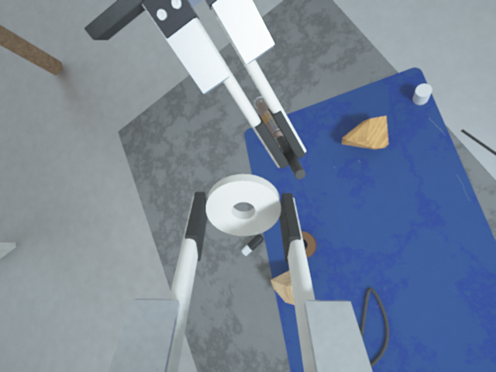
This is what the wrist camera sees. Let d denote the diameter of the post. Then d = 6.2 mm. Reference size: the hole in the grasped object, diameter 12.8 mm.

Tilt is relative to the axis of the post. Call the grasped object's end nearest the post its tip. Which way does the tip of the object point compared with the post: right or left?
Right
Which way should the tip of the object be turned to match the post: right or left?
Left
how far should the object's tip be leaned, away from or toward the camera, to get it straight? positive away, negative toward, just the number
+2.7°
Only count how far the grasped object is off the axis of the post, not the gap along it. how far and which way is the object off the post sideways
34.8 mm left
